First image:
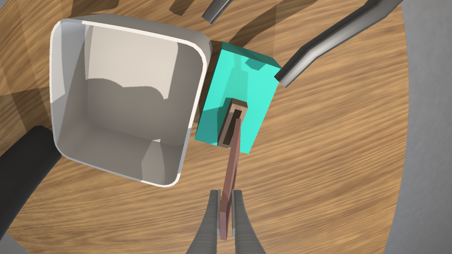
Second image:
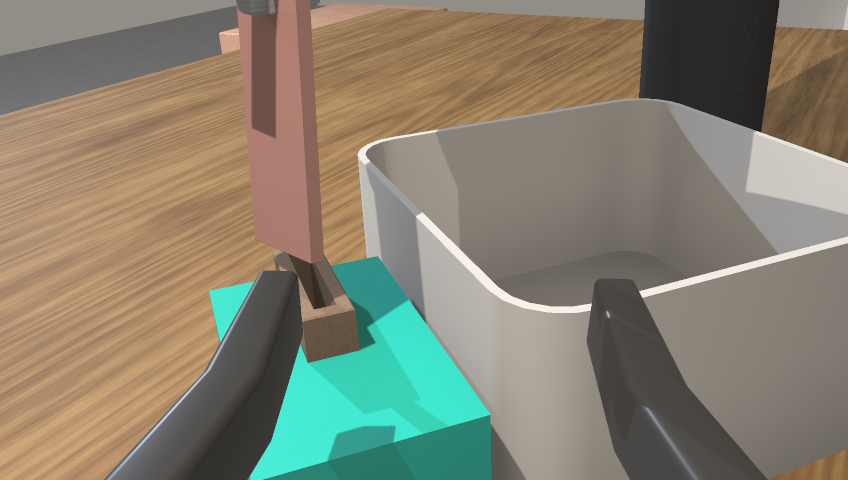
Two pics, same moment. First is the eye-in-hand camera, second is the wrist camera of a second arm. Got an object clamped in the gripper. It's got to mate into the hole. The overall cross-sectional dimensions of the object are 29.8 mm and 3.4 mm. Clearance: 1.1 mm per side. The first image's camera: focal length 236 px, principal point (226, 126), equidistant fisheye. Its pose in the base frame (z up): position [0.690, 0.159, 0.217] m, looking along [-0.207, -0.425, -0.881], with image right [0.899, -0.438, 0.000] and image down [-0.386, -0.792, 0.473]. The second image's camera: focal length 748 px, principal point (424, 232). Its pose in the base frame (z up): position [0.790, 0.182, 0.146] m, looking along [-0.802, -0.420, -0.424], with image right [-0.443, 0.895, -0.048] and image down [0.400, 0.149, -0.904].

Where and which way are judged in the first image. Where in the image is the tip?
(238, 135)
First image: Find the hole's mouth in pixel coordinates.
(231, 127)
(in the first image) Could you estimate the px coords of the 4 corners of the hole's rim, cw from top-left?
(235, 108), (242, 110), (229, 145), (222, 143)
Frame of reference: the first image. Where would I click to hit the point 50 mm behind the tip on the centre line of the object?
(229, 187)
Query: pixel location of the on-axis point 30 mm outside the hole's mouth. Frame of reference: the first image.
(232, 149)
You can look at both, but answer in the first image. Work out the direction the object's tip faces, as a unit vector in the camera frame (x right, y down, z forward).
[0.14, -0.58, 0.80]
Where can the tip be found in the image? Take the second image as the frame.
(287, 250)
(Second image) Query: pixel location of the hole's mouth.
(310, 277)
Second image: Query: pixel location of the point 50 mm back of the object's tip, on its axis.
(273, 39)
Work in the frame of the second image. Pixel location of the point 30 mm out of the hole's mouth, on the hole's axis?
(296, 165)
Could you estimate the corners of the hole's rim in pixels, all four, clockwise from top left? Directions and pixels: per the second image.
(287, 253), (307, 249), (336, 304), (313, 309)
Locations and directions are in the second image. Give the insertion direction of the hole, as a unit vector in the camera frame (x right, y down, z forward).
[0.05, 0.90, 0.42]
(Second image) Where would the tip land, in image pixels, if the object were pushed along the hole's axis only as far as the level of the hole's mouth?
(292, 281)
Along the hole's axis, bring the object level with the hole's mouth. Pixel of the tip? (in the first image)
(237, 129)
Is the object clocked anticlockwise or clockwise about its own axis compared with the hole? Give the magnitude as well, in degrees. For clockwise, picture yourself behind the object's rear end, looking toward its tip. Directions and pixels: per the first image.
Anticlockwise, 17°
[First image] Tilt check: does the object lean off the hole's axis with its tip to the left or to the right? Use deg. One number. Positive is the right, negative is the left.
+8
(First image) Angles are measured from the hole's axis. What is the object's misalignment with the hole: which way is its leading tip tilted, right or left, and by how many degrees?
Right, 8 degrees
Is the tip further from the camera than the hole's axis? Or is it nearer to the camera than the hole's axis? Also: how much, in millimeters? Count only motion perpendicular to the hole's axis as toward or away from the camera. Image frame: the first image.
Further, 1.8 mm
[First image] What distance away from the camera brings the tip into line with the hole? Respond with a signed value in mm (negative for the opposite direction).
-1.8
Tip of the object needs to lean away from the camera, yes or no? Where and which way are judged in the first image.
Yes
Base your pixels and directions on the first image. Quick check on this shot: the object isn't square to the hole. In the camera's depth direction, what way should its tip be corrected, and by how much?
Away from the camera, 7°
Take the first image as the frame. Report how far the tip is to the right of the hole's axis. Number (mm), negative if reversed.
+4.4
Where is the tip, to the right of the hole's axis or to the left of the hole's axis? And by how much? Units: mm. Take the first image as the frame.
Right, 4.4 mm
